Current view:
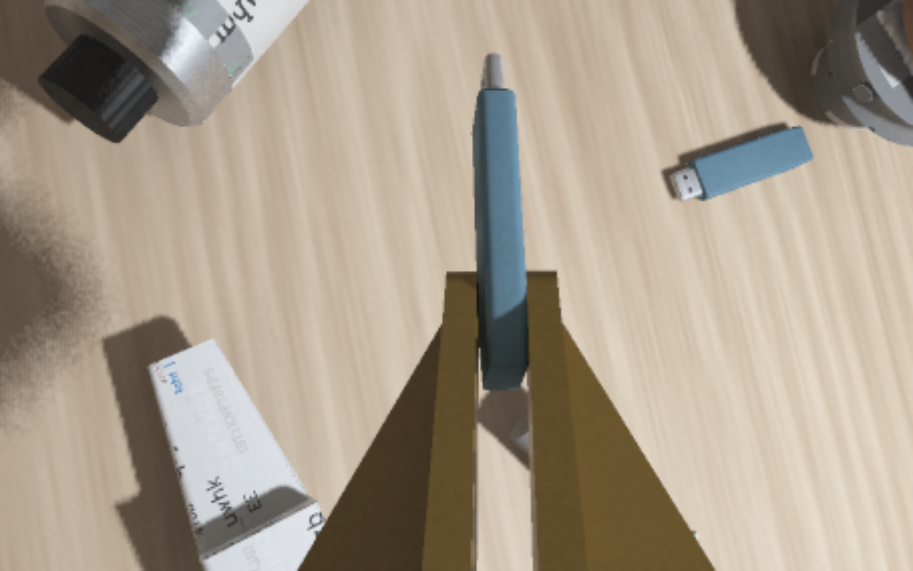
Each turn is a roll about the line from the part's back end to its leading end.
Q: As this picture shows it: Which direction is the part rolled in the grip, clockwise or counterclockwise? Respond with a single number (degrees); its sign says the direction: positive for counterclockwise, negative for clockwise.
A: -6
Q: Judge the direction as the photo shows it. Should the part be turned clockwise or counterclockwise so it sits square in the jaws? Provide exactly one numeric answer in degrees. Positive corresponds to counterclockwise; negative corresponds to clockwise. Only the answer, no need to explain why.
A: 6
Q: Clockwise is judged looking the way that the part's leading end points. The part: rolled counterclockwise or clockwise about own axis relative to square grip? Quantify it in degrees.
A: Clockwise, 6°
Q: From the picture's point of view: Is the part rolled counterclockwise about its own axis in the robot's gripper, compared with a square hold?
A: No
